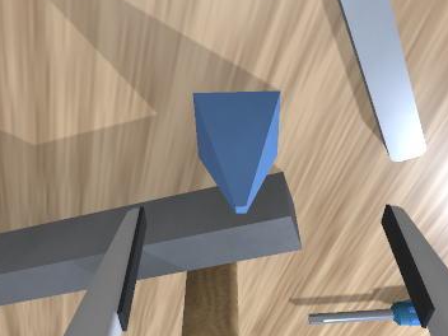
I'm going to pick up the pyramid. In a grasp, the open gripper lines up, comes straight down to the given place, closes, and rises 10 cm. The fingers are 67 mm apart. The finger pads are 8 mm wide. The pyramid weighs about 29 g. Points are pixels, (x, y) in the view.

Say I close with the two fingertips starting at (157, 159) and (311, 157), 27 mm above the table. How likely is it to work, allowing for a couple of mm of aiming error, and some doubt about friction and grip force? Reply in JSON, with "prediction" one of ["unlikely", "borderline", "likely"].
{"prediction": "likely"}
